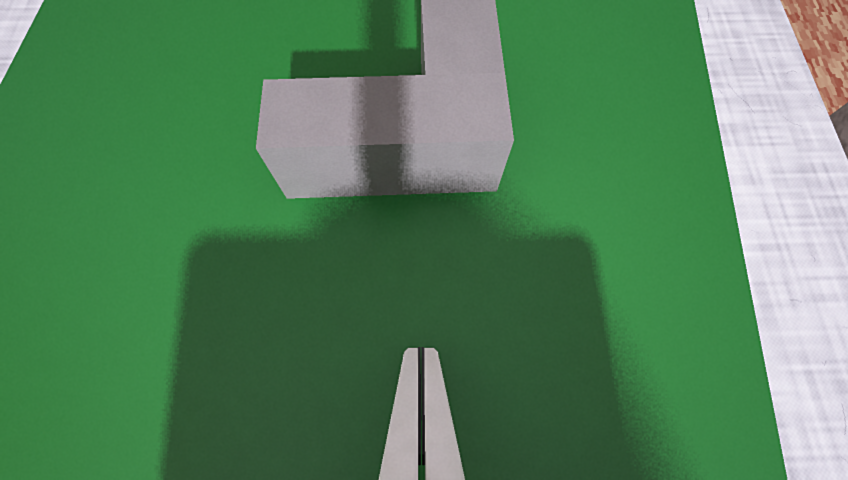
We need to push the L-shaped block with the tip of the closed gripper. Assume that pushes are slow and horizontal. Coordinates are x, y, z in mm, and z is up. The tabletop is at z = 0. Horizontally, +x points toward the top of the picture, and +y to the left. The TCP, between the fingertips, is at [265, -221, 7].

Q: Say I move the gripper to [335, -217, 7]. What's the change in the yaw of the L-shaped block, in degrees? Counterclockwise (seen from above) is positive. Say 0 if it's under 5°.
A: 0
